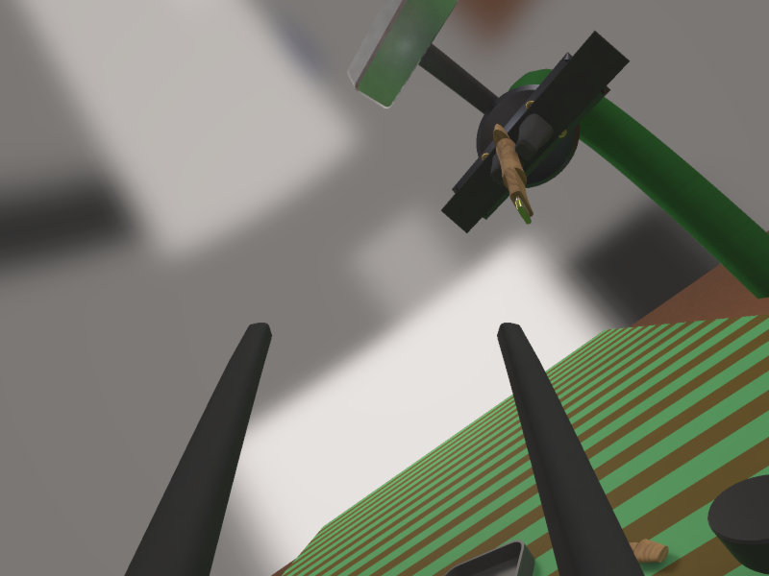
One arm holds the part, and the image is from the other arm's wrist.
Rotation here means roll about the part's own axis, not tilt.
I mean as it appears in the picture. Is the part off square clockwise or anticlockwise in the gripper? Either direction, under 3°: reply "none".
clockwise
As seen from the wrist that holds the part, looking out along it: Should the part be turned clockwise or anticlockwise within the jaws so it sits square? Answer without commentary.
clockwise
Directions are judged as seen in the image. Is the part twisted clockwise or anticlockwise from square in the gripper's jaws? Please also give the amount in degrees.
18° clockwise
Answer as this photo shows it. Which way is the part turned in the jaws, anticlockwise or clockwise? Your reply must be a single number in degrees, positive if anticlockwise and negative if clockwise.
-18
